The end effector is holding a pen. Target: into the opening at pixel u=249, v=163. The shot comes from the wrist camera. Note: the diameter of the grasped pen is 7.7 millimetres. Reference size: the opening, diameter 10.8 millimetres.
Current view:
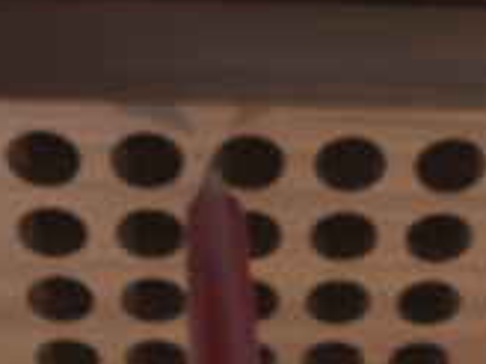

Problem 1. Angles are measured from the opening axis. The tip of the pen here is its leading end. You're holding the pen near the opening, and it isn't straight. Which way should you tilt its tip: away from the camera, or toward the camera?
toward
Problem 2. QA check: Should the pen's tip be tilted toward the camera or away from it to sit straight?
The tip should be tilted 11° toward the camera.
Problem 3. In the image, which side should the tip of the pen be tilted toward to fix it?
Right
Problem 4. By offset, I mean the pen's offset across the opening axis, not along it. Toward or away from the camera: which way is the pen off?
Toward the camera
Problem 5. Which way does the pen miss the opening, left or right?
left
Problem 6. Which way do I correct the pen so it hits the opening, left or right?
right
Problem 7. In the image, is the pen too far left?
Yes
